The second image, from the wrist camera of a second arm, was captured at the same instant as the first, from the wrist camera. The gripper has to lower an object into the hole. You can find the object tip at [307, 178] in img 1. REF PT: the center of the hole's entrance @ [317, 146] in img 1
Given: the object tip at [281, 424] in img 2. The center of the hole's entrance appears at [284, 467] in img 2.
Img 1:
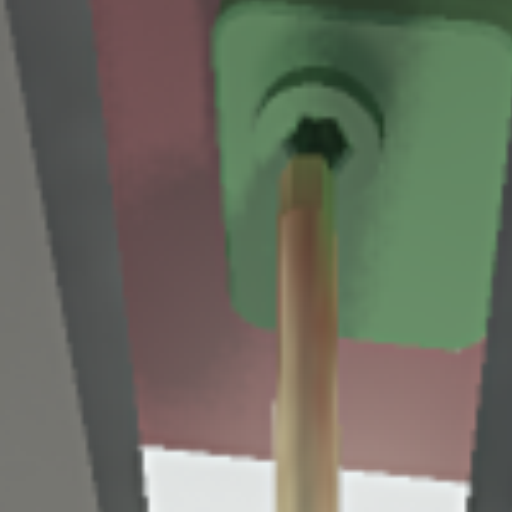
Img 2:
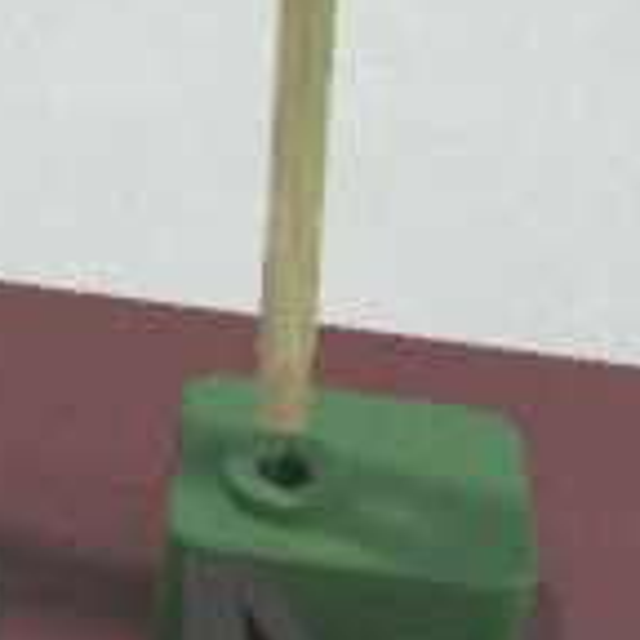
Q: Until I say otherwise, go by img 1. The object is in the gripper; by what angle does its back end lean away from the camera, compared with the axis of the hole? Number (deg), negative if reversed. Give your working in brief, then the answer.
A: Tip at [307, 178]
30 mm back along its center line: [307, 354]
If it were straight, that would be at [266, 370]
The difference has a component of 23.0 px toward the camera
At about 6.94 px/mm, that's 23.0 / 6.94 = 3.3 mm
Its back end leans asin(3.3 / 30) = 6° that way, so its tip points away from the camera
=> -6

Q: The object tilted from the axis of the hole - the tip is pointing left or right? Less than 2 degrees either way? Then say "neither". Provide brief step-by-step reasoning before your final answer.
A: Tip at [307, 178]
30 mm back along its center line: [307, 354]
If it were straight, that would be at [266, 370]
The difference has a component of 35.6 px right
At about 9.11 px/mm, that's 35.6 / 9.11 = 3.9 mm
Its back end leans asin(3.9 / 30) = 7° that way, so its tip points left
=> left

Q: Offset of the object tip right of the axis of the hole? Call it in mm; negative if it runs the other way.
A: -0.5
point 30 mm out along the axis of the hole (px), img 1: [279, 333]
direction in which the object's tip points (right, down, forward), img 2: [-0.01, 0.92, 0.38]
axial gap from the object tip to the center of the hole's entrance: 6.9 mm
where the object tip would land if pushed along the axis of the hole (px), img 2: [274, 467]
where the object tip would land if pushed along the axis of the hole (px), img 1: [315, 137]
